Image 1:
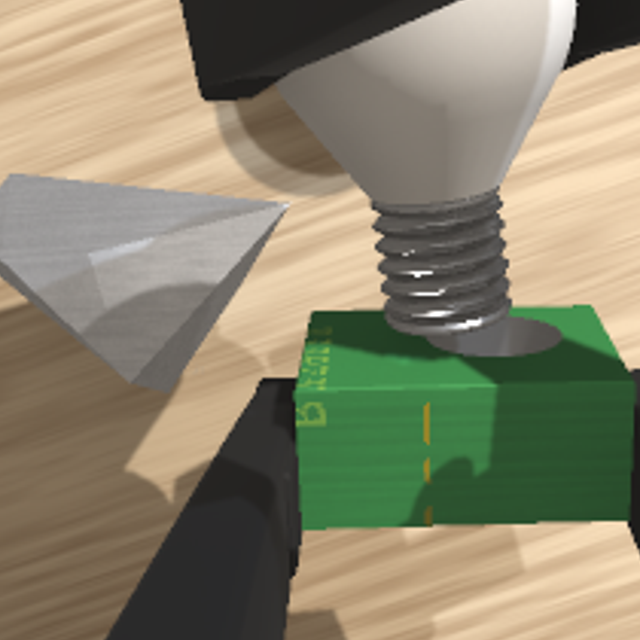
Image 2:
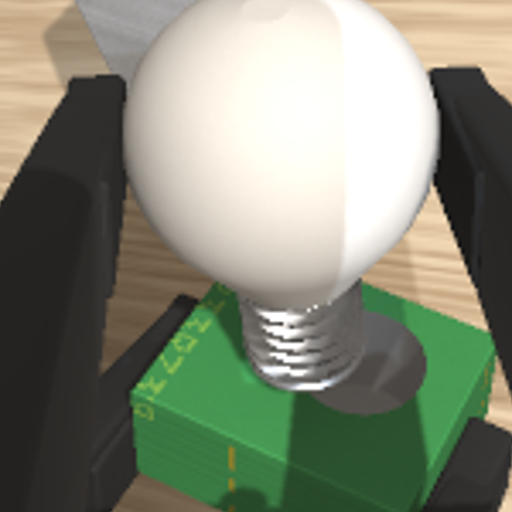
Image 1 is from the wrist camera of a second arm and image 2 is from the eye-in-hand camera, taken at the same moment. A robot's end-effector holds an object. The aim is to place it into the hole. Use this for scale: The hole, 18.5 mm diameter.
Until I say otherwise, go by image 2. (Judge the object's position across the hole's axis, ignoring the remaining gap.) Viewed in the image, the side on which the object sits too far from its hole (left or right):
Left
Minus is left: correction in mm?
7.7 mm
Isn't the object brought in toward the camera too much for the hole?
Yes
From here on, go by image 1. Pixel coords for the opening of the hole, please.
(494, 334)
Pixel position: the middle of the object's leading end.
(448, 315)
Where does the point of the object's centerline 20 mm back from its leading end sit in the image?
(431, 162)
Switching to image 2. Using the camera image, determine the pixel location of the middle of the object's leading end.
(306, 347)
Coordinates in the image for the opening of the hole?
(360, 360)
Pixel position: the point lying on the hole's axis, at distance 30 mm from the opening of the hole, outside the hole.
(372, 209)
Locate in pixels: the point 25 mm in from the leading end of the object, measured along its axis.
(290, 217)
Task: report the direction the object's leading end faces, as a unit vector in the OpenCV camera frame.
[0.09, 0.79, 0.61]
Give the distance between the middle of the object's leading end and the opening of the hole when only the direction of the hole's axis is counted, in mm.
4.3 mm
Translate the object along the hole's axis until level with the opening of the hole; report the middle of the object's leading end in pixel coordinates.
(305, 366)
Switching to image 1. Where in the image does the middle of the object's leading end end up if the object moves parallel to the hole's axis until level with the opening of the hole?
(449, 346)
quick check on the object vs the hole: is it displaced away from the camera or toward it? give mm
toward the camera, 5.1 mm
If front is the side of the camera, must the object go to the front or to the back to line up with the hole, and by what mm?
To the back, 5.1 mm.
